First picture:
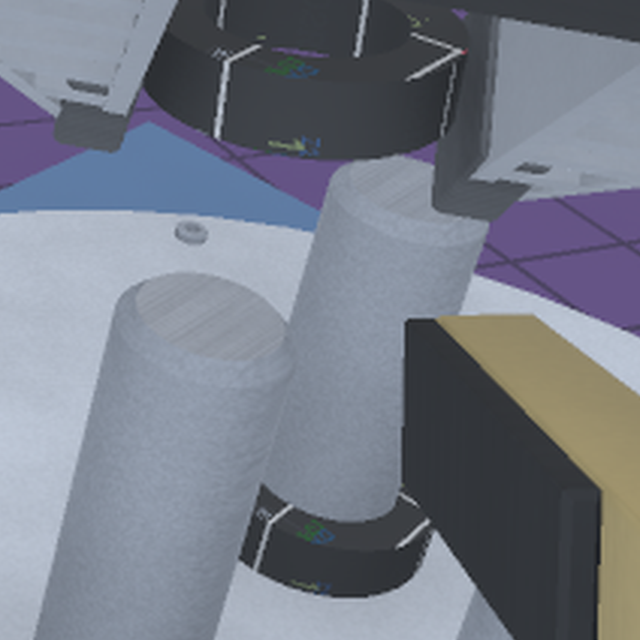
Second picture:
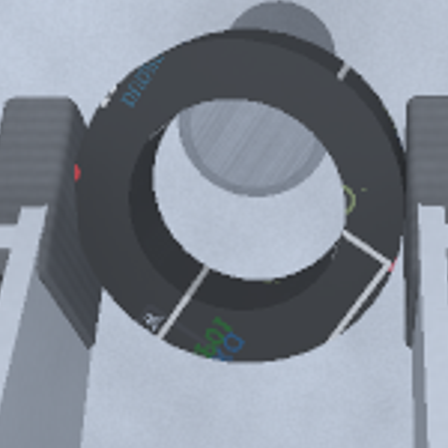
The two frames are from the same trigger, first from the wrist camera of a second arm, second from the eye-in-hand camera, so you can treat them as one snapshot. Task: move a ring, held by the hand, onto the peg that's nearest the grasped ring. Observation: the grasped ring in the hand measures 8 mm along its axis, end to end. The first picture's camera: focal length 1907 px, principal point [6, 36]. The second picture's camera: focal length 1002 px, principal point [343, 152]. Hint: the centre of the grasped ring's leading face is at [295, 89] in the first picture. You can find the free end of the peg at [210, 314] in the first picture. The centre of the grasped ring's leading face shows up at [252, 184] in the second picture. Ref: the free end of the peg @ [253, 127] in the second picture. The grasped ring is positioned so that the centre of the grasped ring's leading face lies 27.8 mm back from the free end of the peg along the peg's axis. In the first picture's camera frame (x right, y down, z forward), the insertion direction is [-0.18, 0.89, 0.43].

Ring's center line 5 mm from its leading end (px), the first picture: [302, 45]
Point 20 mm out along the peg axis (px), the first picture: [254, 155]
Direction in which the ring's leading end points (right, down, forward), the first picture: [-0.08, 0.91, 0.40]
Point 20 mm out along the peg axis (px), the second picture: [237, 171]
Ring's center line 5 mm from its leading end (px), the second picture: [243, 197]
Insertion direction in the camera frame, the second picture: [0.00, -0.27, 0.96]
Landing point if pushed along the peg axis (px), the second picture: [272, 119]
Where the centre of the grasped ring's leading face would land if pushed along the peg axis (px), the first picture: [232, 314]
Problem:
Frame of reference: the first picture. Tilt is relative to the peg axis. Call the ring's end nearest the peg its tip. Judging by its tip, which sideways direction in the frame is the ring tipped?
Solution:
Right
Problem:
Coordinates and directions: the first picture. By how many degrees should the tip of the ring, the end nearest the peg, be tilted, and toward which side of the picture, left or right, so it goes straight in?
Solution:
6.0° to the left
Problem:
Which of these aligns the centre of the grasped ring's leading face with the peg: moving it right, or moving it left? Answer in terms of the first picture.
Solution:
Left
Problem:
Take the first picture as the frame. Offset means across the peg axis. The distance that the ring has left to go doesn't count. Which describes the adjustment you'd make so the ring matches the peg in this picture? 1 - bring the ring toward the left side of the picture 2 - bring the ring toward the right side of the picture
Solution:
1
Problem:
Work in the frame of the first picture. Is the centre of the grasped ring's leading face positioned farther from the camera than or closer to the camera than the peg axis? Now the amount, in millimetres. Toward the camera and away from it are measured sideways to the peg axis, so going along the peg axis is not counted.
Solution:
1.4 mm farther
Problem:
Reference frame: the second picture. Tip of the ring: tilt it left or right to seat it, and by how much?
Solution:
Left by 5.8°
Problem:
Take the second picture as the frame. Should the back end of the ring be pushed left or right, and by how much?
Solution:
Right, 5.8°
